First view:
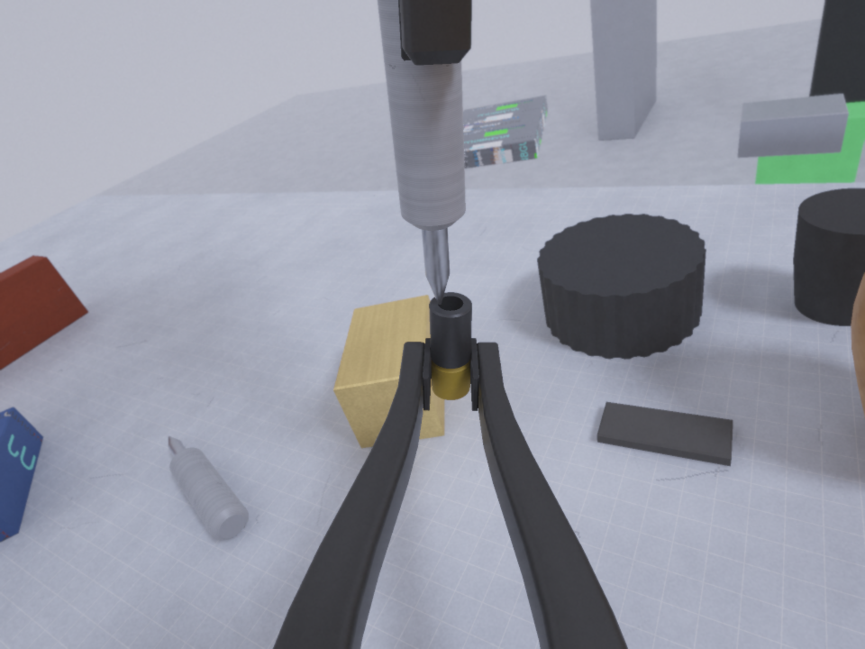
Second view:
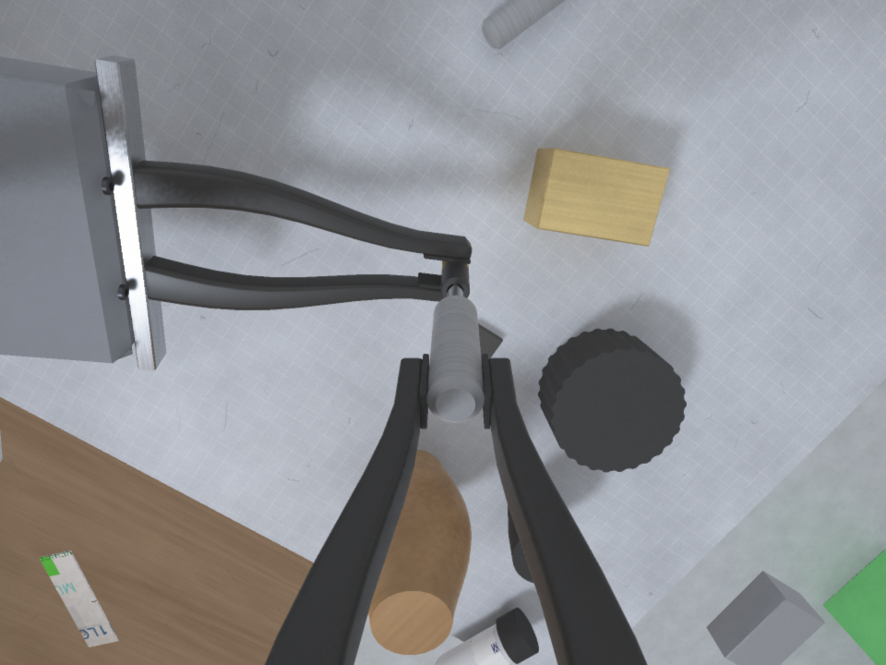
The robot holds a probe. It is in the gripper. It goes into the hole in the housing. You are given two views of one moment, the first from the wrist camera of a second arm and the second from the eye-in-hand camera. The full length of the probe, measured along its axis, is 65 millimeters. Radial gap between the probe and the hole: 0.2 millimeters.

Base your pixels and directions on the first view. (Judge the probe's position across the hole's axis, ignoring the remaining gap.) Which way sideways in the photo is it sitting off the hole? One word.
left
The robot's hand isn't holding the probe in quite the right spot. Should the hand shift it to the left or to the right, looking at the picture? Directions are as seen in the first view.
It should shift it to the right.
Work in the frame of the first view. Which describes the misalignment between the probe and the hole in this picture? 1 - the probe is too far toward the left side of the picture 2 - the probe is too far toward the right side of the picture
1
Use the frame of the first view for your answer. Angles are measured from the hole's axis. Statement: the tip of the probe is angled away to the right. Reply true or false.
true
